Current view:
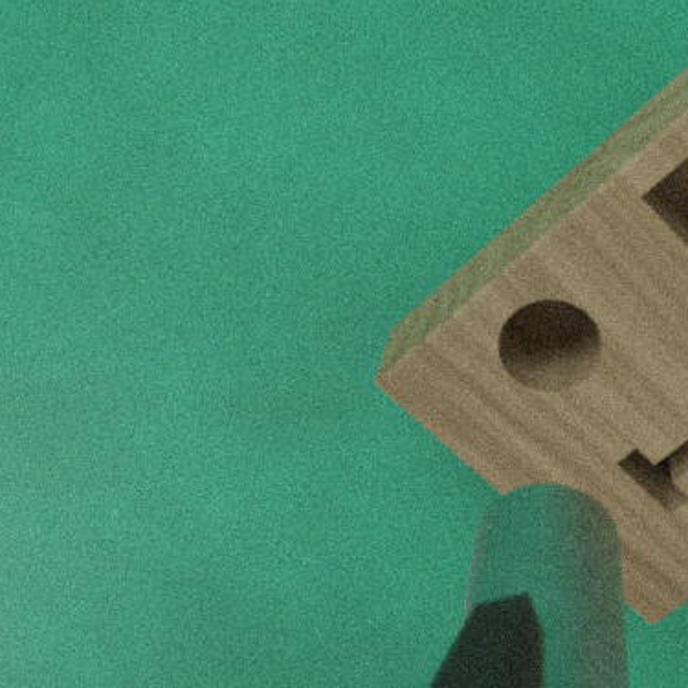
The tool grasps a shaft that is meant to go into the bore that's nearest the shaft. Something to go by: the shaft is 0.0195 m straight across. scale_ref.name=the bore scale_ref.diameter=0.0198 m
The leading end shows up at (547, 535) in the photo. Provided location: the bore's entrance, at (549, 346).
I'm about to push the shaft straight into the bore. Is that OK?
Yes. It's lined up and straight, so push it straight in.
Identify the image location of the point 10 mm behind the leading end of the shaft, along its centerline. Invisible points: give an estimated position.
(545, 586)
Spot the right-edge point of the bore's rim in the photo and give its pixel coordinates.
(601, 347)
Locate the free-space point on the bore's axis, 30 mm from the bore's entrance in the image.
(549, 435)
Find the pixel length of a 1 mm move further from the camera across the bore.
4.7
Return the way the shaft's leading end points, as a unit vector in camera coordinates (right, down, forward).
[0.03, -0.37, 0.93]
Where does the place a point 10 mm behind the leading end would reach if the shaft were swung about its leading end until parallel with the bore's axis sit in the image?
(547, 587)
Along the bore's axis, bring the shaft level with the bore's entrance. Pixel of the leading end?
(549, 346)
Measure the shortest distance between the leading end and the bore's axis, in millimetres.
0.1
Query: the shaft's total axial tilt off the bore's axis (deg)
1
